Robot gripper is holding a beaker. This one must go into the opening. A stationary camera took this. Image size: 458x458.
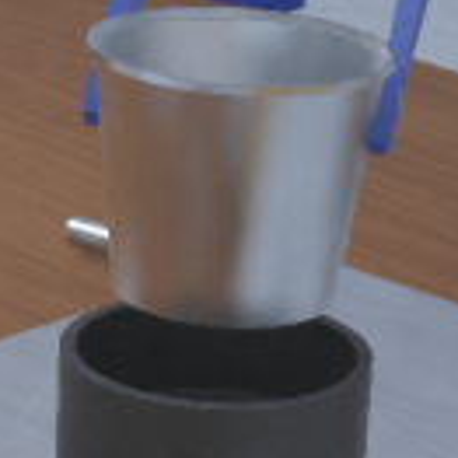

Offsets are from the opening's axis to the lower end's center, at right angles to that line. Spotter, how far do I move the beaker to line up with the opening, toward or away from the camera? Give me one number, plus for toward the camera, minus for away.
+12.3 mm

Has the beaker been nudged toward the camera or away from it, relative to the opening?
Away from it

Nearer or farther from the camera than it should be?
farther
